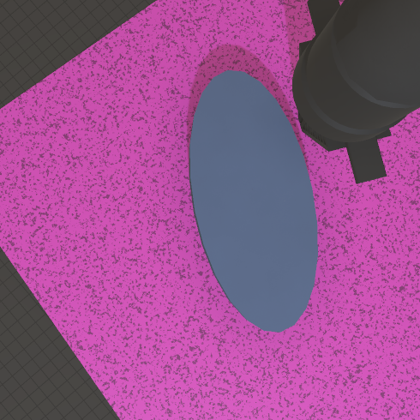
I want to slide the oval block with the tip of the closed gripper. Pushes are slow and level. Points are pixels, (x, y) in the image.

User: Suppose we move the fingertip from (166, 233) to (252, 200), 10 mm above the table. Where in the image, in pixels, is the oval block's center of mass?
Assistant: (251, 200)

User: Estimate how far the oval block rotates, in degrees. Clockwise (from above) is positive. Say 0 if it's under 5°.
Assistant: 0
